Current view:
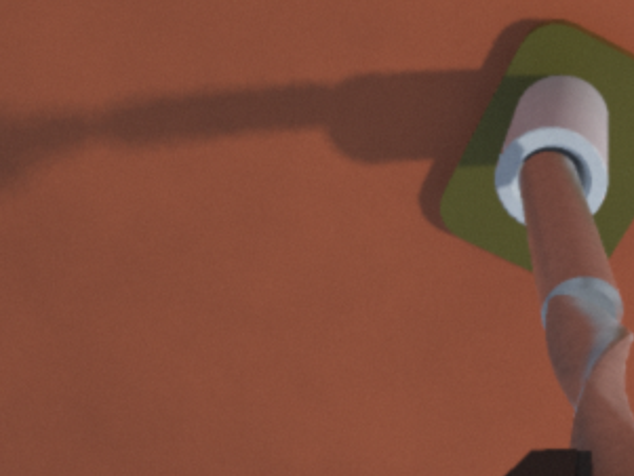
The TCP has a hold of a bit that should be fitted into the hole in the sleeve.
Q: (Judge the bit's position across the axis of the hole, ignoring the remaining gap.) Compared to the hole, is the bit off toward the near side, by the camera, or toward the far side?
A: Toward the near side, 4.2 mm.

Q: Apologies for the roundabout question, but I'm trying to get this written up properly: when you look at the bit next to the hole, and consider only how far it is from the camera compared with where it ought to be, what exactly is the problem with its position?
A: It's too close to the camera

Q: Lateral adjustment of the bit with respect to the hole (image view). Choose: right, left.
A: Right

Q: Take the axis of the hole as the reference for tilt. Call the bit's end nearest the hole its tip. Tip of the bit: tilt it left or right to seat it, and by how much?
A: Right by 8°

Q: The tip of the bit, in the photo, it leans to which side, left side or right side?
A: left

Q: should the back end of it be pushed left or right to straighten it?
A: left
